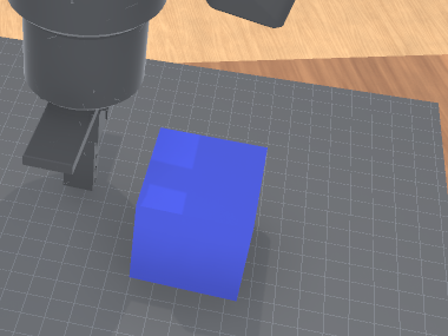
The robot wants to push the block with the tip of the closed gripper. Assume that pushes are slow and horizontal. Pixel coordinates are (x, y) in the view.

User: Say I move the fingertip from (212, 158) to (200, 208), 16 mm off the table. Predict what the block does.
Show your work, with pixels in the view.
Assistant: In the view, it goes mostly down.
The center of mass is at (197, 212). Projected to the push's height, it's at (195, 225).
The push's line passes through the center of mass.
Pushing down, through the center of mass, slides it with almost no turn.
Answer: It slides along with almost no turn.
